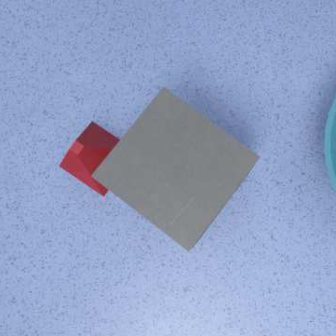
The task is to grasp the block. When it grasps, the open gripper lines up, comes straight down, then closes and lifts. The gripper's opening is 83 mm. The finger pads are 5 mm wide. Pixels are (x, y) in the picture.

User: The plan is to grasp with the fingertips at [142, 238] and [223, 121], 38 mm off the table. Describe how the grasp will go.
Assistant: It's held firmly, and lifts cleanly.
